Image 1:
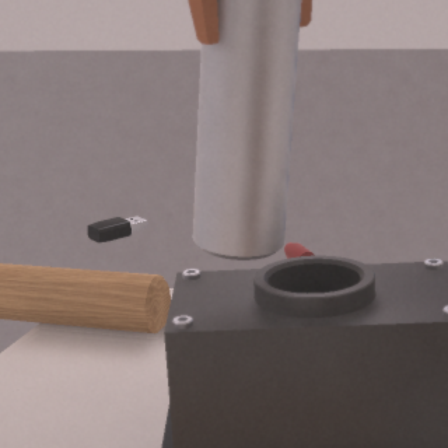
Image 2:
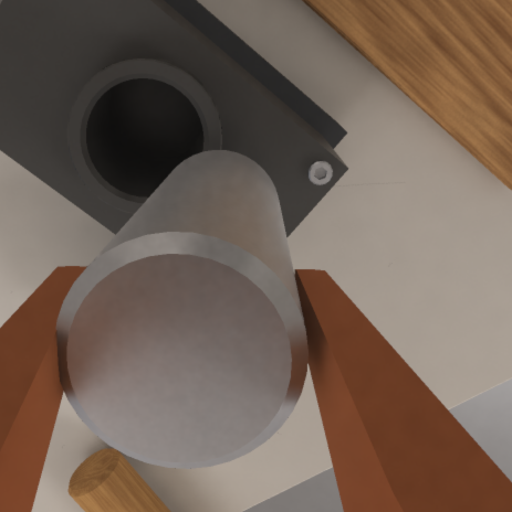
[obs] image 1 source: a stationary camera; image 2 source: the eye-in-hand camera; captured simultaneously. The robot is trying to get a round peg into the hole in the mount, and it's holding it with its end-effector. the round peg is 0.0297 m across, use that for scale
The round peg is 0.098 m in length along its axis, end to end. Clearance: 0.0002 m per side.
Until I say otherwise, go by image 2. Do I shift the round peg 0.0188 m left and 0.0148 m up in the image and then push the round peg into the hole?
Not yet. Swing the round peg's back end 3.5 degrees right and 6.0 degrees down in the image, pivoting on its tip. Then make that move, and push it straight in.
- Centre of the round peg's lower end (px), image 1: x=238, y=245
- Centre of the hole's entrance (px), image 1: x=313, y=275
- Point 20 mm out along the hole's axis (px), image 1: x=311, y=216
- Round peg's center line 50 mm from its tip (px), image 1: x=246, y=95
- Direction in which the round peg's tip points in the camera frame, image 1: [-0.04, 0.95, 0.30]
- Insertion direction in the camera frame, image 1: [0.07, 0.97, 0.25]
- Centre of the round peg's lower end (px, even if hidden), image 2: x=219, y=210
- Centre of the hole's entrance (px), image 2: x=144, y=140
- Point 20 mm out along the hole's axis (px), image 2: x=137, y=157
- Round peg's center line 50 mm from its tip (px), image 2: x=205, y=260
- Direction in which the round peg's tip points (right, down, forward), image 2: [0.07, -0.31, 0.95]
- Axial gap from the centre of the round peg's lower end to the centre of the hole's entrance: 0.0115 m
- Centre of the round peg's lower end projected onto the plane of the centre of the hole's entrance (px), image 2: x=218, y=198
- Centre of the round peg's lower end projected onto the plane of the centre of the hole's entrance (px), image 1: x=240, y=278
